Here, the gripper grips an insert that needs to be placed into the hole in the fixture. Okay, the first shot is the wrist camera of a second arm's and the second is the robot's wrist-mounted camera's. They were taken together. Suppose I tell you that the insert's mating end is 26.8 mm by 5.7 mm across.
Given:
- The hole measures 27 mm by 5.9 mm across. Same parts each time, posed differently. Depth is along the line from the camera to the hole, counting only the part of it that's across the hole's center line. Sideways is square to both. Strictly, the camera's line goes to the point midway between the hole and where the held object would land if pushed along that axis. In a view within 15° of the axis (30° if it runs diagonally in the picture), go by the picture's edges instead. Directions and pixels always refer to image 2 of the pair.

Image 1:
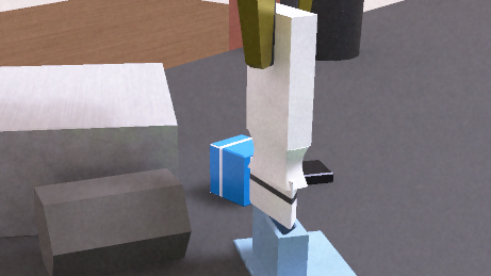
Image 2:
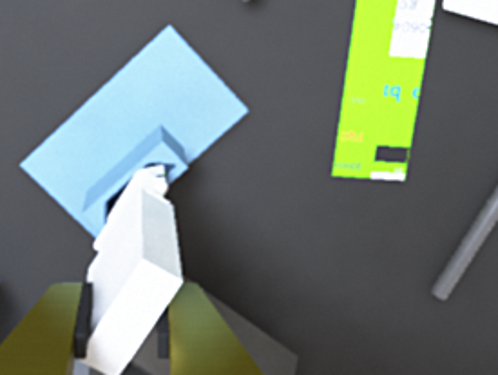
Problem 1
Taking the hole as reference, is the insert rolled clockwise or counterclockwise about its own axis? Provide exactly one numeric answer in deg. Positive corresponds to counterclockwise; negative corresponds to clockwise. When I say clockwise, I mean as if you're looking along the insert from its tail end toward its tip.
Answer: 16
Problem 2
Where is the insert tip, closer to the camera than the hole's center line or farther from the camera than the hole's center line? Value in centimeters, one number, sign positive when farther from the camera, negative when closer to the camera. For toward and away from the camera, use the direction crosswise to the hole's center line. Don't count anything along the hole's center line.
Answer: 0.21
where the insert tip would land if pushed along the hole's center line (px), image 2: (131, 197)
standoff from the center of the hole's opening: 0.02 cm

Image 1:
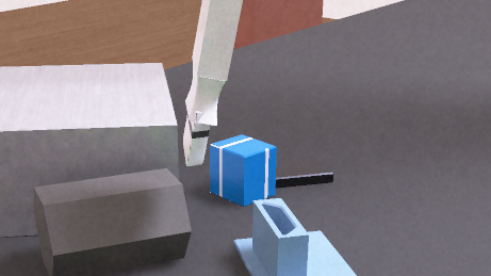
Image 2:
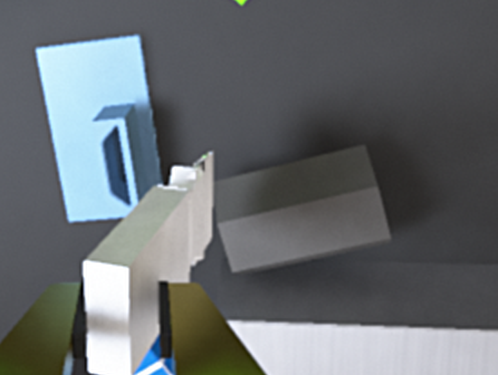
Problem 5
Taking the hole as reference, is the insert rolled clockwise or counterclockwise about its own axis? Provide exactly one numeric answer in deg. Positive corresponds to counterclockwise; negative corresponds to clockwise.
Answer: -8
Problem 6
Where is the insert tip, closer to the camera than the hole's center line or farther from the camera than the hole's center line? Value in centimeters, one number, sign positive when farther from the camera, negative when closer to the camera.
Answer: -1.27
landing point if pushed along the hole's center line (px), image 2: (209, 165)
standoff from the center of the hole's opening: 2.44 cm

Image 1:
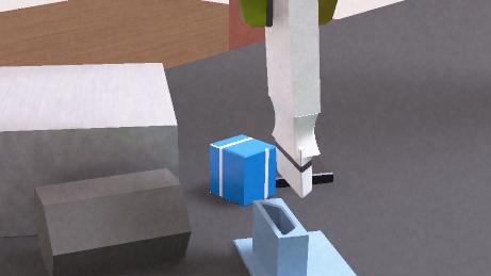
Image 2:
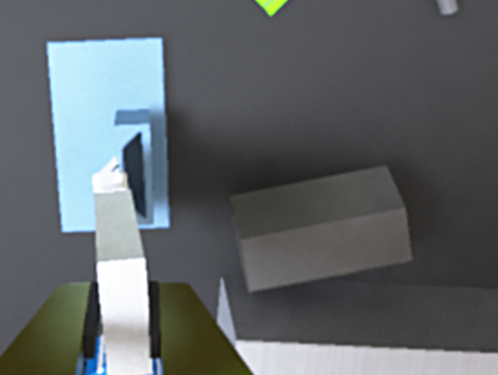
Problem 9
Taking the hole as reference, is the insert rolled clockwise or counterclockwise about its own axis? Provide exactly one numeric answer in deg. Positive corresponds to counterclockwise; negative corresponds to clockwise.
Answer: 1
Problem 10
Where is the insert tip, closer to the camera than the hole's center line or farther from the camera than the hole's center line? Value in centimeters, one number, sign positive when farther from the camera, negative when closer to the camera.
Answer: 0.41
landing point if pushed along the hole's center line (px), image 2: (112, 187)
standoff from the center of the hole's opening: 1.08 cm

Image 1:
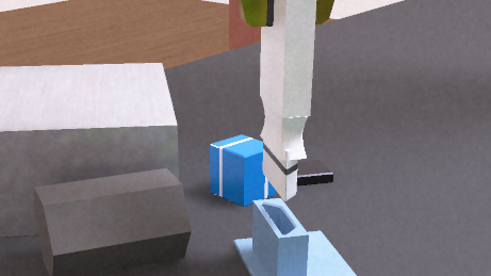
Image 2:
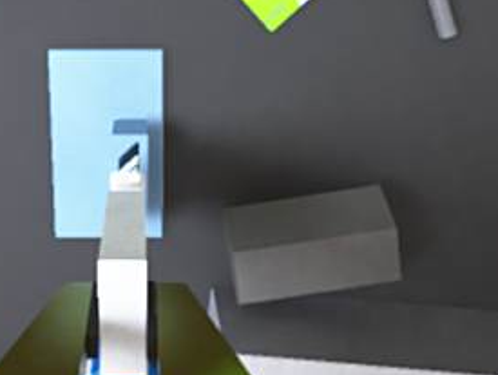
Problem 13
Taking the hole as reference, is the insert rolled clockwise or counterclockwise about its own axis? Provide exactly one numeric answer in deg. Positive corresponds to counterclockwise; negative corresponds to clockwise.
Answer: 0
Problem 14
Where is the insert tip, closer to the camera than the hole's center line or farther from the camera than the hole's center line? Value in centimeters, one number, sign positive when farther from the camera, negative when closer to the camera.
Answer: 0.00
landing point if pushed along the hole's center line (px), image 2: (129, 186)
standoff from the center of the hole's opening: 1.14 cm
